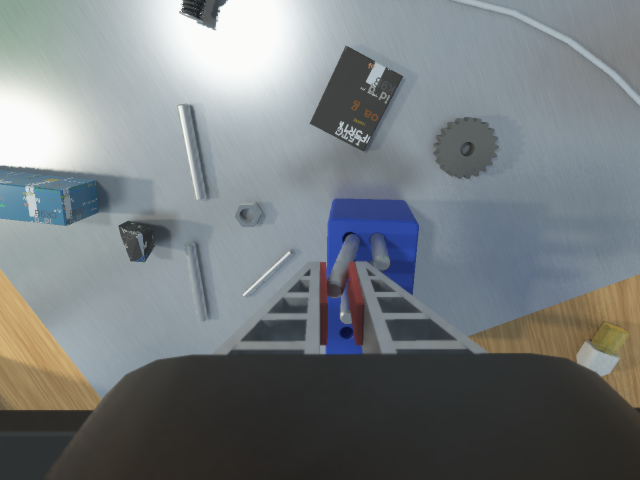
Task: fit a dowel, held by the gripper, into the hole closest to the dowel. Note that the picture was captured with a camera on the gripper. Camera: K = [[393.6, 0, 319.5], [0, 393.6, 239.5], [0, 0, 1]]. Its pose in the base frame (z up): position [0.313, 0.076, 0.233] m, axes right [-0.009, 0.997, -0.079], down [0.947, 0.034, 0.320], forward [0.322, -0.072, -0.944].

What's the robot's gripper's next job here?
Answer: Swing the dowel's tail end 7 degrees to the right, pivoting on its tip. Shift the dowel 1.2 mm to the left. Then guide it straight in.
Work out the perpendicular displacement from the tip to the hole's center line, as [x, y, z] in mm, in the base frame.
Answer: [0.1, -1.2, 0.0]
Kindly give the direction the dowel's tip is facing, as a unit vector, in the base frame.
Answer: [-0.02, 0.12, -0.99]
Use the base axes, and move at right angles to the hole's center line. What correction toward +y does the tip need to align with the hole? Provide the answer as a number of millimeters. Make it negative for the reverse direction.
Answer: -1.2
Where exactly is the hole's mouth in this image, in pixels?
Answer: [350, 239]
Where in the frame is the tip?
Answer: [352, 240]
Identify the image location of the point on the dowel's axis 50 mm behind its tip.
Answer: [334, 288]
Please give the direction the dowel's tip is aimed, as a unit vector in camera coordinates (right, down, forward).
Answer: [0.20, -0.33, 0.92]
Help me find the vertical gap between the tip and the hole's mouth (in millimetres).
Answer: 1.7 mm
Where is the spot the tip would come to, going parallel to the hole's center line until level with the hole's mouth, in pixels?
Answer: [352, 239]
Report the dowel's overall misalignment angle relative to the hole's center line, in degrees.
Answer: 7 degrees
